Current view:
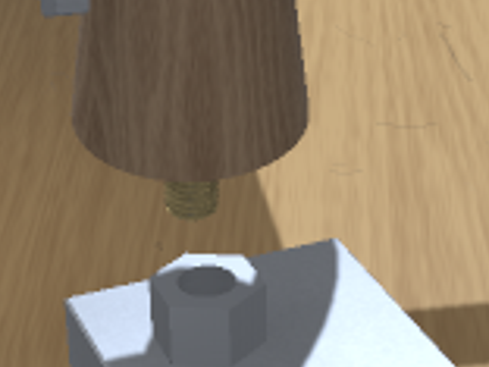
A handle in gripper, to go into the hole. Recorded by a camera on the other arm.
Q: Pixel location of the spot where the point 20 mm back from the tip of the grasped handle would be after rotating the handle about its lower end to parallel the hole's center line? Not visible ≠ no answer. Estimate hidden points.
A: [186, 80]
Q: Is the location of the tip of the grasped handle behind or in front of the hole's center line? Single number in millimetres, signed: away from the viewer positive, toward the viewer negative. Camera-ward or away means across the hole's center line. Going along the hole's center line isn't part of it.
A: 6.6
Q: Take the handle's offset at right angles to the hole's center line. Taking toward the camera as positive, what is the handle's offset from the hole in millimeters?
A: -6.6 mm
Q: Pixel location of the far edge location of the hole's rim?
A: [206, 265]
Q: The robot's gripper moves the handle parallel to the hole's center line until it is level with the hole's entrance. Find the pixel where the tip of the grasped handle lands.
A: [194, 257]
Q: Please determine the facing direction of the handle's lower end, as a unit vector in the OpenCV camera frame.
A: [0.02, 0.80, 0.60]
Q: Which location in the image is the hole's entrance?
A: [206, 280]
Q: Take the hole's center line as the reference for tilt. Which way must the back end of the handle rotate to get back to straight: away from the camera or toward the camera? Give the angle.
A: Away from the camera, 8°
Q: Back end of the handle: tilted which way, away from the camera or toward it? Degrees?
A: Toward the camera, 8°
